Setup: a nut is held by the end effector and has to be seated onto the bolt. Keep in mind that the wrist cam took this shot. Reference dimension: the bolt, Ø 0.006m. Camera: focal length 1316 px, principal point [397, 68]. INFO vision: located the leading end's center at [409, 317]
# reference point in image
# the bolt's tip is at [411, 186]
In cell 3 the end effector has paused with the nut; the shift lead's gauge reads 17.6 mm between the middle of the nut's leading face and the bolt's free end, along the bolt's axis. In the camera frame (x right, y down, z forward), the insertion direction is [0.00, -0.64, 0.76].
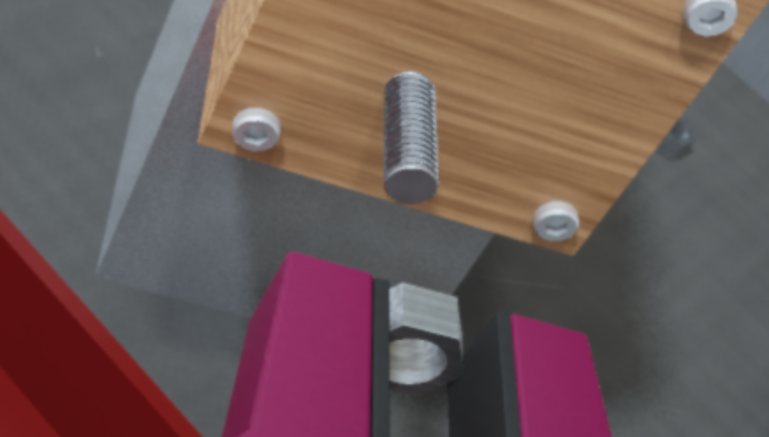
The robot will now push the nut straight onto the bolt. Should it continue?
Yes. It's lined up and straight, so guide it straight on.
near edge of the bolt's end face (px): [410, 166]
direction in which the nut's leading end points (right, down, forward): [-0.01, -0.66, 0.75]
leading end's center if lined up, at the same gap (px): [413, 317]
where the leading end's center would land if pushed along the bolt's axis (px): [407, 185]
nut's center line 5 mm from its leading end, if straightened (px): [409, 360]
